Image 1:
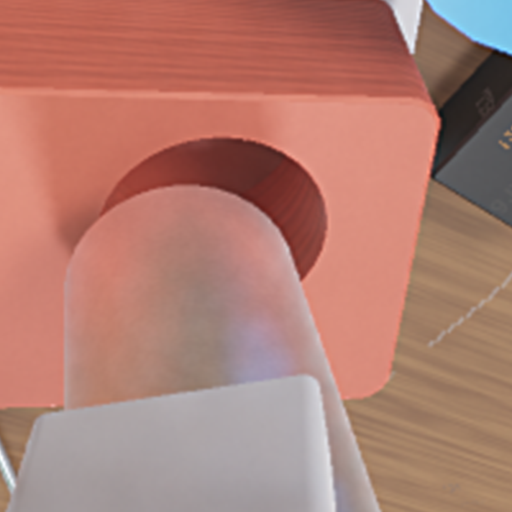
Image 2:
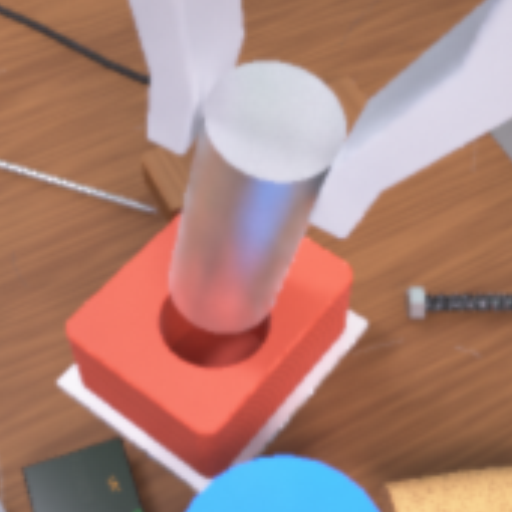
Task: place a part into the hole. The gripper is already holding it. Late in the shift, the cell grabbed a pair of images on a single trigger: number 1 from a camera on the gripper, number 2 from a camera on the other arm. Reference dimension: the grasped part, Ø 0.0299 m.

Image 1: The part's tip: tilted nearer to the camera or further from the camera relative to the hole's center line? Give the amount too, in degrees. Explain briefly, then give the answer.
Tip at (181, 291)
20 mm back along its center line: (195, 371)
If it were straight, that would be at (193, 401)
The difference has a component of 26.5 px nearer to the camera
At about 6.32 px/mm, that's 26.5 / 6.32 = 4.2 mm
Its tail end leans asin(4.2 / 20) = 12° that way, so its tip points further from the camera
=> further, 12 degrees
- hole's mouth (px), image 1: (213, 233)
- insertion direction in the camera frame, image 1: [-0.18, -0.51, 0.84]
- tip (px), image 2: (223, 282)
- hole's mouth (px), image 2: (215, 318)
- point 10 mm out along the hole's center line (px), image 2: (213, 299)
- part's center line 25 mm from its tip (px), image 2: (237, 239)
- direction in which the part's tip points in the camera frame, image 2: [-0.18, 0.46, 0.87]
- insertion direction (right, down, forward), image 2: [-0.01, 0.57, 0.82]
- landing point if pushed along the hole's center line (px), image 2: (224, 304)
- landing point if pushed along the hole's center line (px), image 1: (175, 238)
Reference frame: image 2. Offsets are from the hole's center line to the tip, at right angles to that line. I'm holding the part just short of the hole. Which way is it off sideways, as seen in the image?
Right.
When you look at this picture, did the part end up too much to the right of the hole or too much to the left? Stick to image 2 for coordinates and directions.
right
